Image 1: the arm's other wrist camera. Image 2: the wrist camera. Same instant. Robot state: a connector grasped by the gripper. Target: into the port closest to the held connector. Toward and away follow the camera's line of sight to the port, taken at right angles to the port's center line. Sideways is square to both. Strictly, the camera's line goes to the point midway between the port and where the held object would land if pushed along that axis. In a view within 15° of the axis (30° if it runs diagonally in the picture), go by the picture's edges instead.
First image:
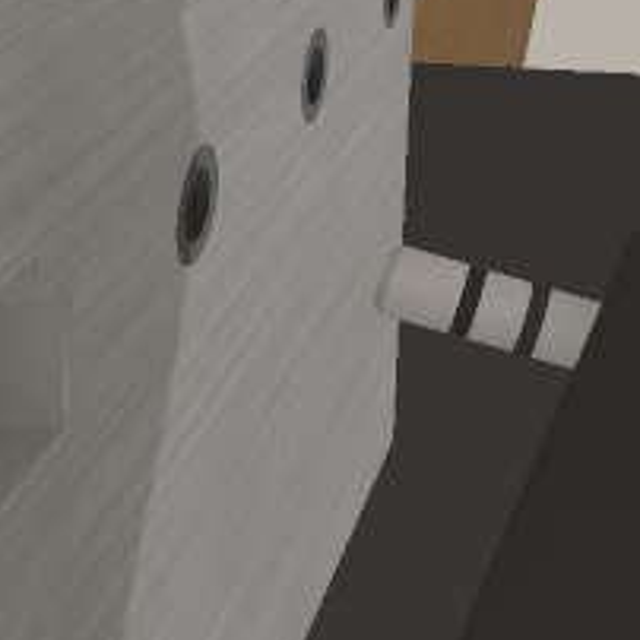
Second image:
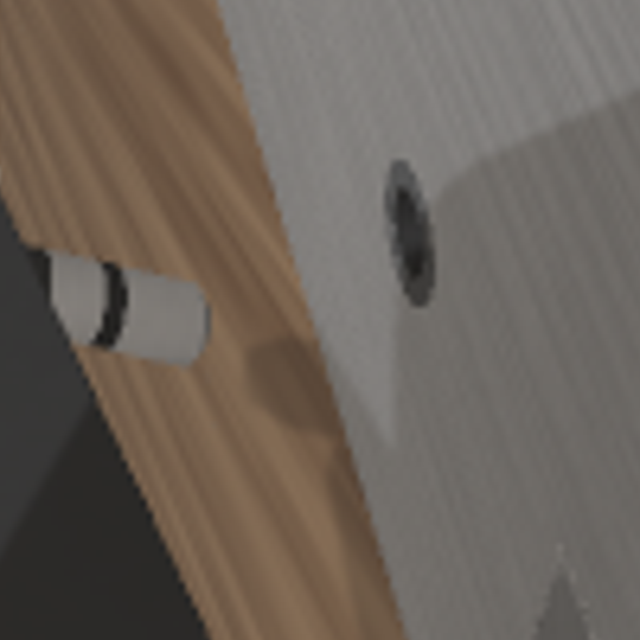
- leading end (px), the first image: (381, 276)
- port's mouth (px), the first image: (197, 204)
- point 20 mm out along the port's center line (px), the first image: (558, 222)
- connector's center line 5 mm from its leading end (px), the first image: (473, 303)
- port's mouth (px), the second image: (409, 232)
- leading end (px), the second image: (199, 327)
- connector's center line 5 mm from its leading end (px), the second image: (95, 303)
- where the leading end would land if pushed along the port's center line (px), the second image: (450, 319)
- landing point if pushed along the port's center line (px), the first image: (161, 265)

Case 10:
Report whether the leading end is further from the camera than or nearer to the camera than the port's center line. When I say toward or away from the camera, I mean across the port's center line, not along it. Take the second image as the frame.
nearer

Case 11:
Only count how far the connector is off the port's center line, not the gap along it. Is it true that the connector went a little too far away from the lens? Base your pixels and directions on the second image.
No

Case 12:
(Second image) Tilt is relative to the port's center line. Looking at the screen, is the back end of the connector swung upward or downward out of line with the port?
upward

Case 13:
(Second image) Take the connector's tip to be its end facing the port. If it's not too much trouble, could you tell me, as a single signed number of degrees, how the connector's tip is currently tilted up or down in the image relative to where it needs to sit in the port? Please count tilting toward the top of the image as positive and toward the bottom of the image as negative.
-13°

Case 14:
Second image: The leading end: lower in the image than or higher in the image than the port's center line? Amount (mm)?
lower, 3.7 mm

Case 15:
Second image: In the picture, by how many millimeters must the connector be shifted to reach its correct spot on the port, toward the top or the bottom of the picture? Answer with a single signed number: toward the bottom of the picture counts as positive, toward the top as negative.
-3.7 mm

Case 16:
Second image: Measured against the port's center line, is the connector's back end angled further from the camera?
no

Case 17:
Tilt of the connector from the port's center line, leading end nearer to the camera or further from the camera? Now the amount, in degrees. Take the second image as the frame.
further, 11°

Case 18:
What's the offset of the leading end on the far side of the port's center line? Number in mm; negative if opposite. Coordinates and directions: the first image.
-4.4

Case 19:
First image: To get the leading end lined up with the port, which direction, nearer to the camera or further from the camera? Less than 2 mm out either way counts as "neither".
further

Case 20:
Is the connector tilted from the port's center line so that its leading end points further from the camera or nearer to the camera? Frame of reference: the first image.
nearer

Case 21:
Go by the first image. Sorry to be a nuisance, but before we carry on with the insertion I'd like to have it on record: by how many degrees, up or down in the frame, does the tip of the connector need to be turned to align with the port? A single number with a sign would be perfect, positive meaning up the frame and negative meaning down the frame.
-13°
